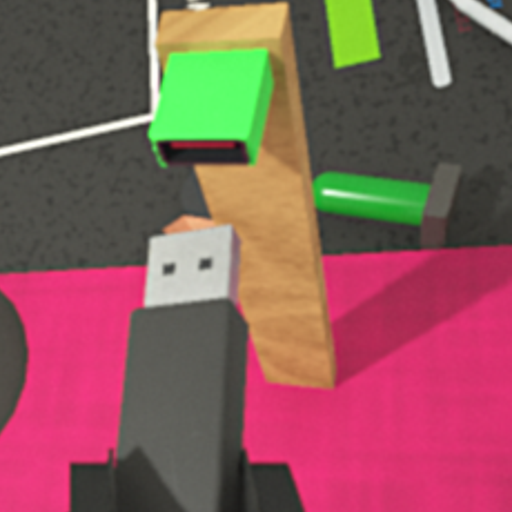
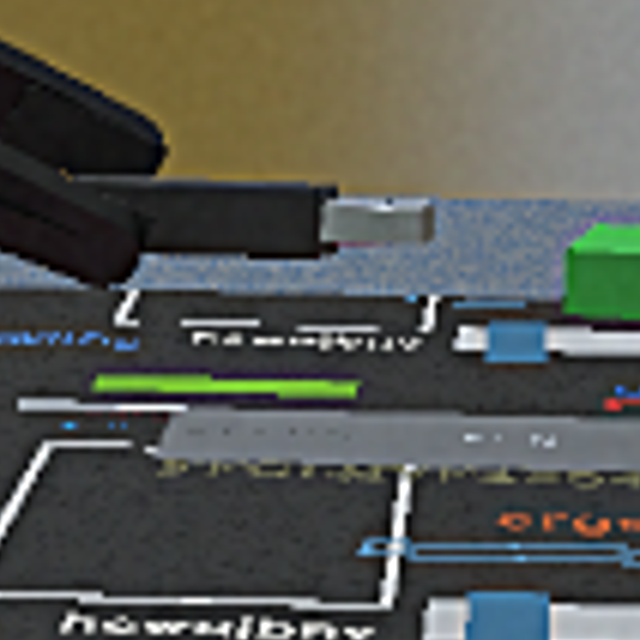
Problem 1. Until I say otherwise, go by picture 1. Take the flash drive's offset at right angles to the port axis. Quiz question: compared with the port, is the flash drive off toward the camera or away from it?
Toward it
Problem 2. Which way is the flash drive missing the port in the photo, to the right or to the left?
It's missing it to the right.
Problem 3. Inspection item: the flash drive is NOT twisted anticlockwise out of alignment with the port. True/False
False
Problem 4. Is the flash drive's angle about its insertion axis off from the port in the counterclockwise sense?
Yes.
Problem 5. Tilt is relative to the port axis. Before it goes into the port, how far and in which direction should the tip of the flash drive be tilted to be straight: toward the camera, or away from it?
2° toward the camera
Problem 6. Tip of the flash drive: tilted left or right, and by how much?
Left by 8°
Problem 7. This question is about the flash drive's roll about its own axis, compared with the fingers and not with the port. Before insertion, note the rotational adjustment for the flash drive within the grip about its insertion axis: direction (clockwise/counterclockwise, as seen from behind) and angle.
Clockwise, 29°
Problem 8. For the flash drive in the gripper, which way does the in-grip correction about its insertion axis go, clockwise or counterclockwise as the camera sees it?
clockwise
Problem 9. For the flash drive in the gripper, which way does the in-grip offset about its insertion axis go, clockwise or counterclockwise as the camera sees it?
counterclockwise
